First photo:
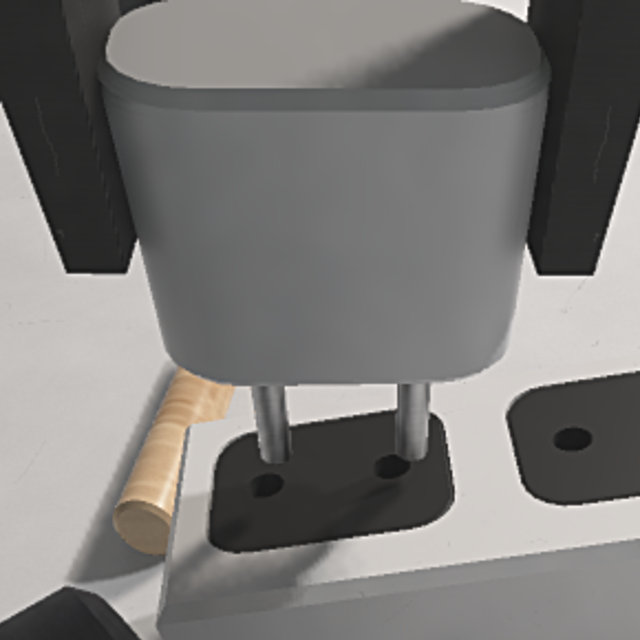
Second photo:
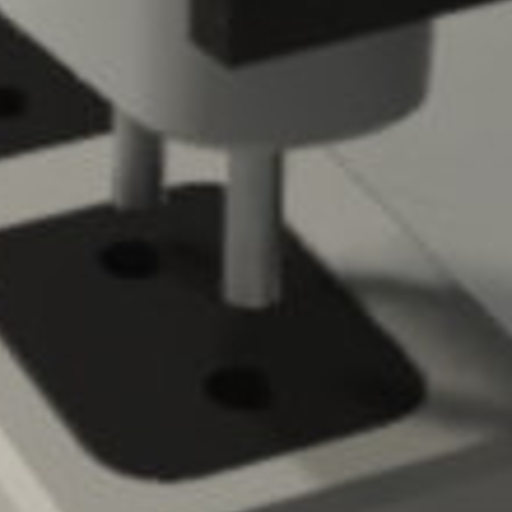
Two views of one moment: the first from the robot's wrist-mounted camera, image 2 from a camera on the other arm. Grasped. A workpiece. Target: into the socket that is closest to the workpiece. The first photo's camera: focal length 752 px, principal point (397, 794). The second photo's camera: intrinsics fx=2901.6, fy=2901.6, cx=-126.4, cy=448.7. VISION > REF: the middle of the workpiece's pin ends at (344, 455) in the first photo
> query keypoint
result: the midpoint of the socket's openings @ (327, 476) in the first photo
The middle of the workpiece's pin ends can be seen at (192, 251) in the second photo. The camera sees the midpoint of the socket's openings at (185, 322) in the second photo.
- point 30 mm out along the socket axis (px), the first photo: (275, 245)
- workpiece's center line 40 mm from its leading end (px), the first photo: (328, 86)
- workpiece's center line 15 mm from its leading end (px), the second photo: (199, 76)
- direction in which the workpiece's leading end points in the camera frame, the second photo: [0.02, 0.87, 0.50]
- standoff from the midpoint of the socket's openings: 4 mm
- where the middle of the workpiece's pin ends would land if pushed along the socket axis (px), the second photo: (189, 294)
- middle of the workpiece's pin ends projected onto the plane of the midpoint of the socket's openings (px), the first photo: (349, 481)

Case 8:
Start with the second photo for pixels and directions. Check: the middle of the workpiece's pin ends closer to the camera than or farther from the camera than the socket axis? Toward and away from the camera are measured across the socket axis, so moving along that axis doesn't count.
farther

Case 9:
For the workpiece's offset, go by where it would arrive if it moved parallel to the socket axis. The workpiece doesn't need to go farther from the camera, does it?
No, it doesn't.

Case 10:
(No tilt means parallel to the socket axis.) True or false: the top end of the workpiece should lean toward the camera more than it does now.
True

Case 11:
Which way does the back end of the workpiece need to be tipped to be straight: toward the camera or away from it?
The back end needs to be tipped toward the camera.

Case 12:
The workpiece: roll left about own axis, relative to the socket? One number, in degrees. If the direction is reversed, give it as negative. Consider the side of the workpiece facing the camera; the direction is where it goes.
0
